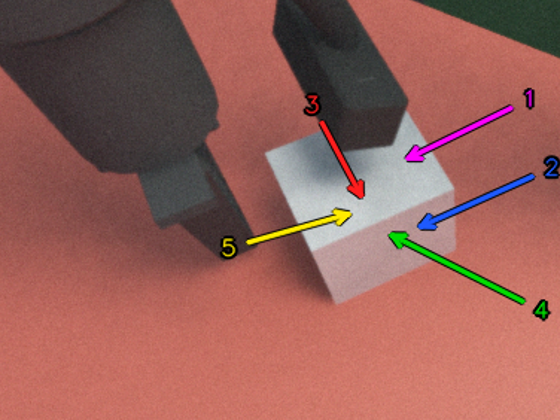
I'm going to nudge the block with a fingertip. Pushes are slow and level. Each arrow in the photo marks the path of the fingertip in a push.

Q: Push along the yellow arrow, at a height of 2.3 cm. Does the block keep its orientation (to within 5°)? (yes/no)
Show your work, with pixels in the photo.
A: The push goes from (248, 242) to (348, 214).
In the photo, it goes mostly right.
The center of mass is at (367, 205). Projected to the push's height, it's at (368, 209).
The push's line passes through the center of mass.
Pushing right, through the center of mass, slides it with almost no turn.
Answer: yes
